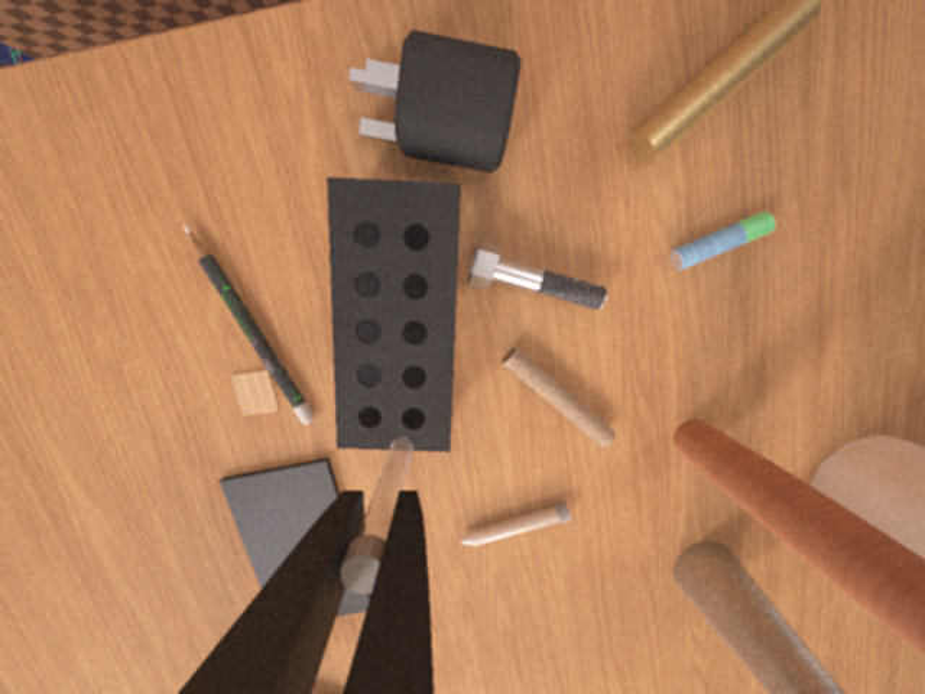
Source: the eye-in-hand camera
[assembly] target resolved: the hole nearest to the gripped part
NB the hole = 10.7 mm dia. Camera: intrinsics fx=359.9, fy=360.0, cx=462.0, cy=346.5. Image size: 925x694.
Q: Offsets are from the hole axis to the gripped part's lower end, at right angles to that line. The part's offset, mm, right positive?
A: -1.2 mm
